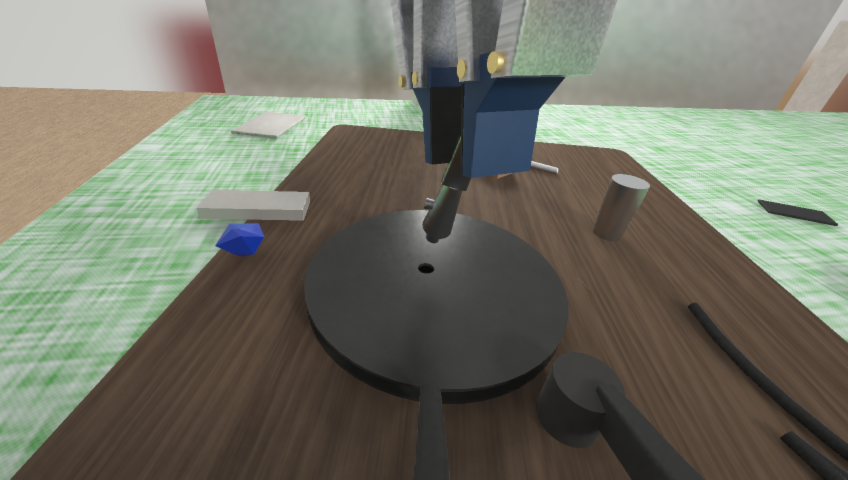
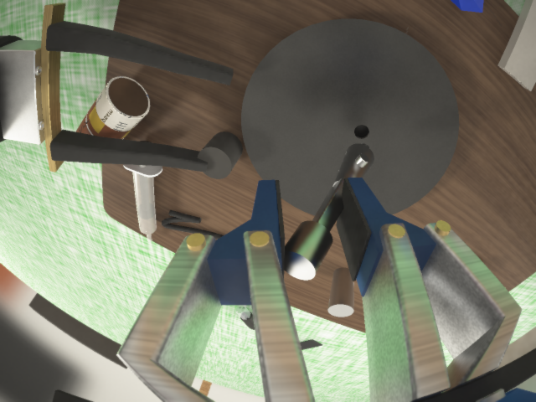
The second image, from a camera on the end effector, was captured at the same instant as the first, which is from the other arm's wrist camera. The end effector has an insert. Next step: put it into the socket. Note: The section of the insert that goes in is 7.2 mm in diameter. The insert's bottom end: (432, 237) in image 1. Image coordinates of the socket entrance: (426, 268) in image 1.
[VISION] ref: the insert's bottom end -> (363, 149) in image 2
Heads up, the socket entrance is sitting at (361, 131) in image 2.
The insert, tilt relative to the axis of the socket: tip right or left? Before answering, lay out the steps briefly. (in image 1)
Tip at (432, 237)
30 mm back along its center line: (451, 190)
If it were straight, that would be at (439, 178)
The difference has a component of 12.7 px right
At about 2.45 px/mm, that's 12.7 / 2.45 = 5.2 mm
Its back end leans asin(5.2 / 30) = 10° that way, so its tip points left
=> left
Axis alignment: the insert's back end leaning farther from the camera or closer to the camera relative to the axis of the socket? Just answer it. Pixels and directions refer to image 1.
closer
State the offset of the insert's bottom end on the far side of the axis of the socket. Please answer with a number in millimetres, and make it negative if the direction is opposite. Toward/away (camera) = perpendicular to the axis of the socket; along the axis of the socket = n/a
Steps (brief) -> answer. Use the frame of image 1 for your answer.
Image 1: tip at (432, 237), socket at (426, 268)
Image 2: tip at (363, 149), socket at (361, 131)
Let g be the gap along the axis, d the offset away from image 1's camera, and s the offset to the right in image 1
s ≈ 1.5 mm
In image 1 it looks 14.5 mm out along the axis: 0.78 g + 0.63 d = 14.5
In image 2 it looks -0.6 mm across the axis (right is positive): 0.71 d - 0.7 s = -0.6
Solving: g = 18.1 mm, d = 0.6 mm
=> 0.6
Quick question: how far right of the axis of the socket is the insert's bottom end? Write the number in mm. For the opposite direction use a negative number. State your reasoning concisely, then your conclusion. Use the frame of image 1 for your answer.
Tip at (432, 237), socket at (426, 268)
Gap along the axis ≈ 18.1 mm
Pushed straight in, it lands at (429, 267)
Its miss has a component of 3.0 px right
Scale that way ≈ 2.03 px/mm
Offset = 3.0 / 2.03 = 1.5 mm
=> 1.5
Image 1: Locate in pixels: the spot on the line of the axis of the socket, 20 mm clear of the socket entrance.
(429, 234)
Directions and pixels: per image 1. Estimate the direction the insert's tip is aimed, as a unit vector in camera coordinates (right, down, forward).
[-0.20, 0.62, 0.76]
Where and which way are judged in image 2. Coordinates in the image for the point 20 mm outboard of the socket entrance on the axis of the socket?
(364, 148)
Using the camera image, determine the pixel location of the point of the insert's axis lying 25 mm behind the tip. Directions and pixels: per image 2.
(349, 176)
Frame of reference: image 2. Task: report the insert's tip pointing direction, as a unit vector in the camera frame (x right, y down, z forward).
[0.51, -0.58, 0.64]
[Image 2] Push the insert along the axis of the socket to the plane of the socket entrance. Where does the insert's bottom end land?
(361, 134)
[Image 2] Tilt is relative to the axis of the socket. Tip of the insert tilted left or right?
Right
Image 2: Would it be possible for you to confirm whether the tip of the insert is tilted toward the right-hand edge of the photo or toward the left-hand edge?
It is tilted toward the right-hand edge.
